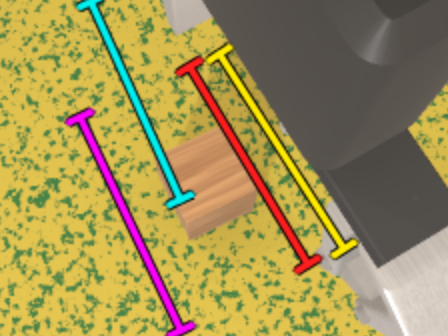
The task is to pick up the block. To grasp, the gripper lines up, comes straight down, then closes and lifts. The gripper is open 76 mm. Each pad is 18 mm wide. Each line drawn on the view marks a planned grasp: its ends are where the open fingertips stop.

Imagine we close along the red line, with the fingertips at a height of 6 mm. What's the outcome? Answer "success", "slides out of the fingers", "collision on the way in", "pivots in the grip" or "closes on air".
success
